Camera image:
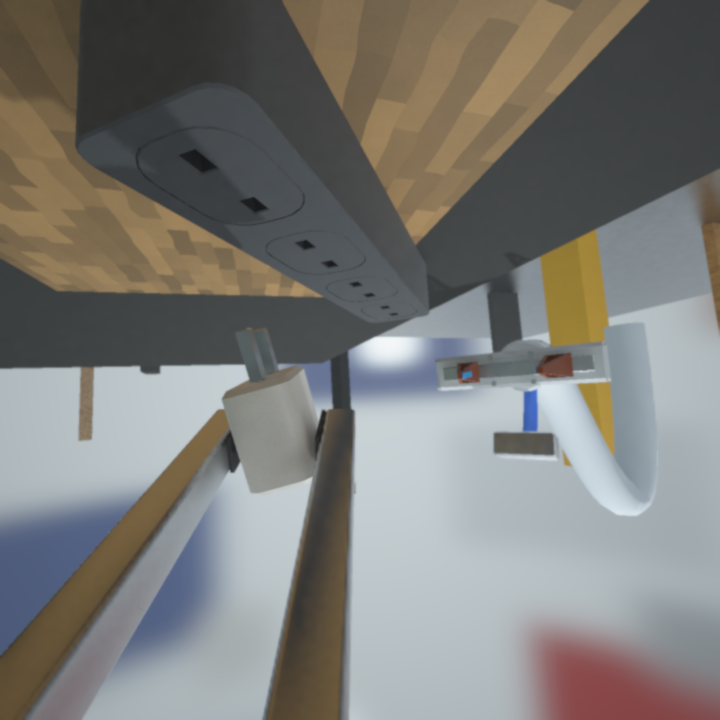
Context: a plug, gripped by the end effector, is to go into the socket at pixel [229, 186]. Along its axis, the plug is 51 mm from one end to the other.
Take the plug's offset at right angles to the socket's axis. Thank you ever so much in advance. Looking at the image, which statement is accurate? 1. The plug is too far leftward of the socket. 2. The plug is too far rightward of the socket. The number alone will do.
2
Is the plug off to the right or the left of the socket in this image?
The right
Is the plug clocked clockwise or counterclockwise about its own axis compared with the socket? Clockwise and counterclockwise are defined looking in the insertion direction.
Clockwise
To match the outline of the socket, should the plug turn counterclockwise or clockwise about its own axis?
Counterclockwise
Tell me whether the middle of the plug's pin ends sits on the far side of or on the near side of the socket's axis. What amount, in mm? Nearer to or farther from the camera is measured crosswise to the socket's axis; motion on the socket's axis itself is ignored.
31.9 mm to the far side
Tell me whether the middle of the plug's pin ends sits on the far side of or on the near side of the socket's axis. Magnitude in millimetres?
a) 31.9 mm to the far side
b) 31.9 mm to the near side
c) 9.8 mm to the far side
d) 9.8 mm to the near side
a
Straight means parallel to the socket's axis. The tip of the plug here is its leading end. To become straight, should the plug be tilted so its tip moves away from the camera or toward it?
It should be tilted so its tip moves away from the camera.
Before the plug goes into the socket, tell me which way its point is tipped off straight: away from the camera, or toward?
Toward
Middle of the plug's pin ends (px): x=252, y=329
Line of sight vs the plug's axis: 86.2 deg
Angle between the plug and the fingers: 78.8 deg
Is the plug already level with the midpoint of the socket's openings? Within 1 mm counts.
No
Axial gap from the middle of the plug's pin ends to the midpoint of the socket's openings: 33.1 mm
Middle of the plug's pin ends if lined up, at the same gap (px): x=231, y=304
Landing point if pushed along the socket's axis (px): x=250, y=239
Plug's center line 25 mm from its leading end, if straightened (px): x=254, y=401
